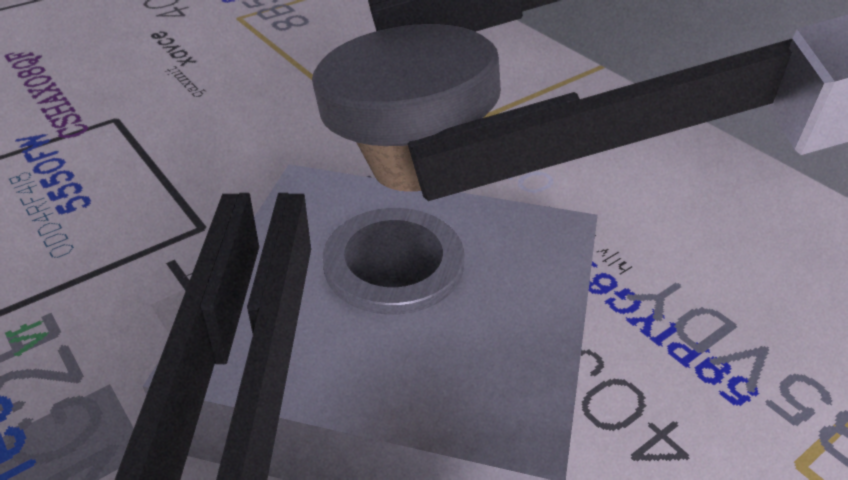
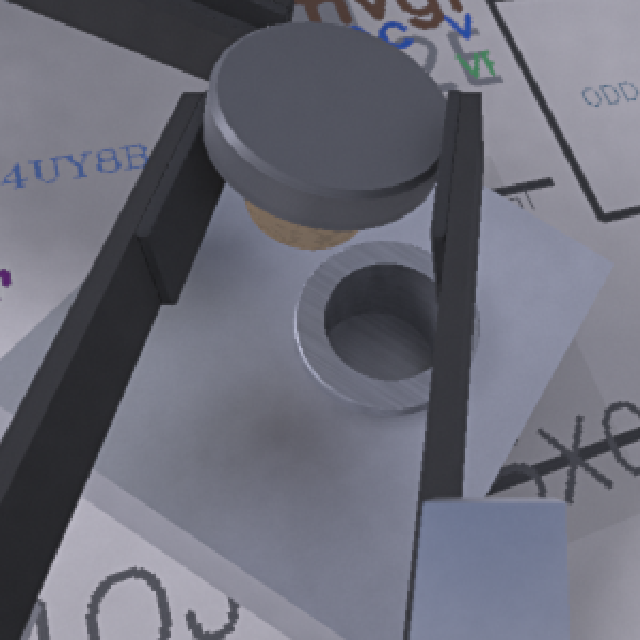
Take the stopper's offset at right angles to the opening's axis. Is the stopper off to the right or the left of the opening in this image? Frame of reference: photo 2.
The left
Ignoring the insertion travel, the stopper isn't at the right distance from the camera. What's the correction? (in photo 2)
Move it farther from the camera.
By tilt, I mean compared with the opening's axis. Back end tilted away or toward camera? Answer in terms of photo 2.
away
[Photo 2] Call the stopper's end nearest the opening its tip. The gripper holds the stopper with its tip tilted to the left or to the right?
The tip is tilted to the left.
